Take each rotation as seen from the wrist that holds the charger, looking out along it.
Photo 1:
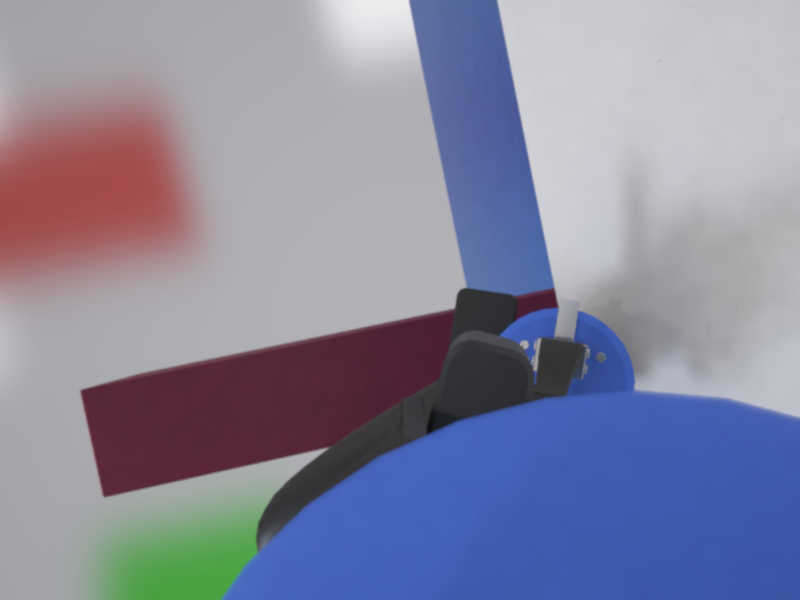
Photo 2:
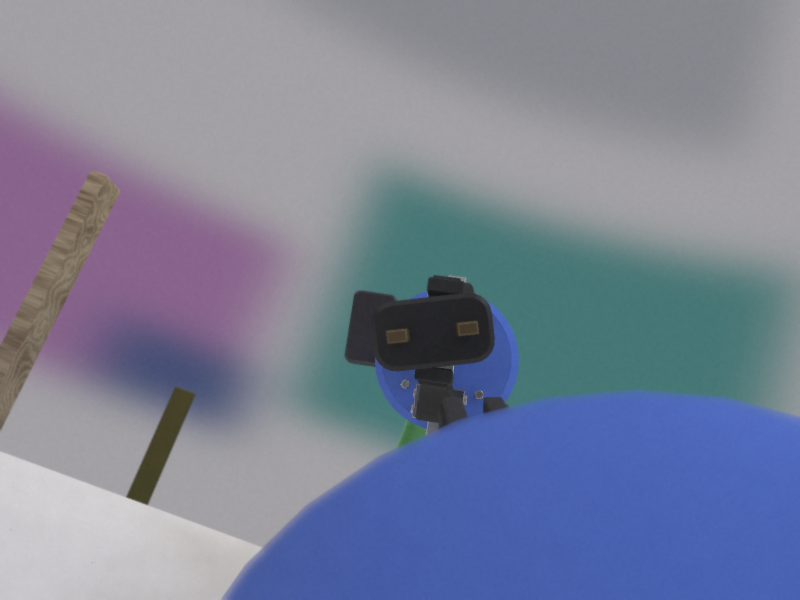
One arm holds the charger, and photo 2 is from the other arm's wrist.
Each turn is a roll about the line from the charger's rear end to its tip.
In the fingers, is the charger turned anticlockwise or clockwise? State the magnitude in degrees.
clockwise, 14 degrees
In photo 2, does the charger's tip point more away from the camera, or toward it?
toward
